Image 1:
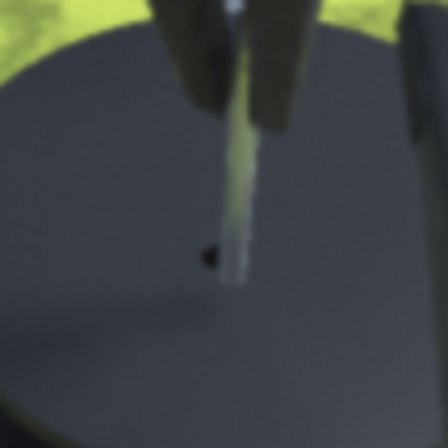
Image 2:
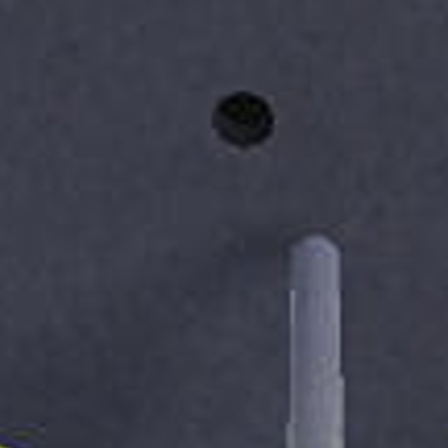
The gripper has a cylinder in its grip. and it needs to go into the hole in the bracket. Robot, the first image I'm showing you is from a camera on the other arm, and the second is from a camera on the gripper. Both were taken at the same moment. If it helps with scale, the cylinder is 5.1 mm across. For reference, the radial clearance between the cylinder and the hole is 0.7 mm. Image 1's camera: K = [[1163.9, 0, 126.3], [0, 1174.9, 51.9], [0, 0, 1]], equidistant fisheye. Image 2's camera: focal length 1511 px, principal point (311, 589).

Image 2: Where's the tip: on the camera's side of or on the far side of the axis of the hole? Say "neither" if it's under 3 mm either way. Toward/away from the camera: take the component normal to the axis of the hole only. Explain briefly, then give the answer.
Image 2: tip at (315, 257), hole at (243, 122)
Image 1: tip at (231, 276), hole at (216, 256)
Let g be the gap along the axis, d the offset away from image 2's camera, and s the offset to the right in image 2
s ≈ 8.3 mm
In image 2 it looks 13.5 mm out along the axis: 0.45 g + 0.89 d - 0.05 s = 13.5
In image 1 it looks -3.8 mm out along the axis: 0.67 g - 0.68 d - 0.29 s = -3.8
Solving: g = 9.1 mm, d = 11.0 mm
Answer: Far side
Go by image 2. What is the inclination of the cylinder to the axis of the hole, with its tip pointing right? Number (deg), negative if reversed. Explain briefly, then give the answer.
Tip at (315, 257)
30 mm back along its center line: (315, 424)
If it were straight, that would be at (315, 424)
The difference has a component of 0.0 px left
At about 10.43 px/mm, that's 0.0 / 10.43 = 0.0 mm
Its back end leans asin(0.0 / 30) = 0° that way
Answer: 0
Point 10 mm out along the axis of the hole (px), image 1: (218, 223)
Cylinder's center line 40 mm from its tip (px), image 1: (243, 123)
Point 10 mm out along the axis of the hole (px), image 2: (240, 166)
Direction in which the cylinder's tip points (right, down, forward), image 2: [0.00, -0.69, 0.72]
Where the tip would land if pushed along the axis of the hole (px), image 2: (314, 214)
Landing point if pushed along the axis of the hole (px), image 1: (229, 306)
